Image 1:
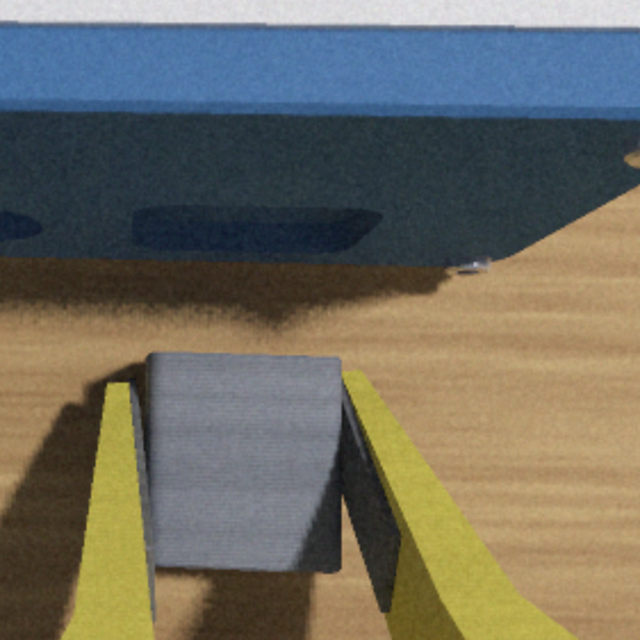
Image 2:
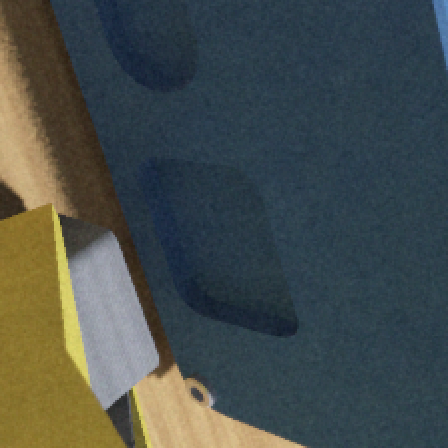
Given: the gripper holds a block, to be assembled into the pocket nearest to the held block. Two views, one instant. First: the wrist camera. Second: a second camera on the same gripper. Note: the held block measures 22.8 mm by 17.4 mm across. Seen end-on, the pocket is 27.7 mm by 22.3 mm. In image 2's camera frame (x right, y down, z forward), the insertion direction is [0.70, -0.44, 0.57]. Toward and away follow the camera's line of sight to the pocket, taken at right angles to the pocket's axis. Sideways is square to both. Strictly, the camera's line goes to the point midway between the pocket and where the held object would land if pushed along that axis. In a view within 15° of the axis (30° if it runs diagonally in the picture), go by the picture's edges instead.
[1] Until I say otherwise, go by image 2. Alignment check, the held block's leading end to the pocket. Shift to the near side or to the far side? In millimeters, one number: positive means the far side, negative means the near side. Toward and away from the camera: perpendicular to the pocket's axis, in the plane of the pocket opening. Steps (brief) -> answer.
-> Image 2: leading end at [101, 285], pocket at [214, 246]
Image 1: leading end at [237, 355], pocket at [248, 231]
Let g be the gap along the axis, d the offset away from image 2's camera, and s the offset downward in image 2
s ≈ -6.2 mm
In image 2 it looks 15.7 mm out along the axis: 0.8 g + 0.6 d + 0.02 s = 15.7
In image 1 it looks 15.6 mm out along the axis: 0.97 g + 0.21 d - 0.11 s = 15.6
Solving: g = 13.6 mm, d = 8.2 mm
=> -8.2

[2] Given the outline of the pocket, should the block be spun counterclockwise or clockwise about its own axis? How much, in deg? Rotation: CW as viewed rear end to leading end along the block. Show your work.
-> Across its leading end, its midline runs from [77, 219] to [124, 348]
Matched to the pocket, that would run from [77, 219] to [124, 348]
So it's rolled about 0°
=> 0 deg

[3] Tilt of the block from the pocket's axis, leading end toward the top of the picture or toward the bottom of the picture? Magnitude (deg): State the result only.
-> 3 deg down

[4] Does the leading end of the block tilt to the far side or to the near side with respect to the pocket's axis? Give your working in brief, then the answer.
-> If it were straight, the block would be seen about 60° from end-on
It's seen about 65° from end-on
Its rear end leans 65 - 60 = 5° to the far side, so its leading end points to the near side
=> near side

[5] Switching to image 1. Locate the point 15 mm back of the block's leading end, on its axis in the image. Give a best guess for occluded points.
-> [236, 476]

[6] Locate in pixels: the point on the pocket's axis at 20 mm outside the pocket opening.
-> [249, 400]

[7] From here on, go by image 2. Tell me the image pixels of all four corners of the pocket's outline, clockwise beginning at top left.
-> [130, 154], [253, 168], [304, 344], [183, 310]

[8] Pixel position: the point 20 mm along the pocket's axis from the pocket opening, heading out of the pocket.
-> [122, 328]

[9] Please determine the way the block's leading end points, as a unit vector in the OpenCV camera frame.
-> [0.76, -0.43, 0.49]

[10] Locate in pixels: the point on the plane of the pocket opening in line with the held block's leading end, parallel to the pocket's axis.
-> [161, 235]

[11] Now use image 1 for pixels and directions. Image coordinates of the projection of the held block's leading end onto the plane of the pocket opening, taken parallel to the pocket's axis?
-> [237, 250]

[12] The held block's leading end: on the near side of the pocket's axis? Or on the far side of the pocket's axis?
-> far side

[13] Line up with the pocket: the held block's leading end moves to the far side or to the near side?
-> near side

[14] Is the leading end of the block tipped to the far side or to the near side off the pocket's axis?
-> near side

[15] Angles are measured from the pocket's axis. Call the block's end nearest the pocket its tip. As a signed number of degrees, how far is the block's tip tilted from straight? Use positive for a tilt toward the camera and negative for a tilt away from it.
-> +5°

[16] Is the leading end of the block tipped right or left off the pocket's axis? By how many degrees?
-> 1 deg right
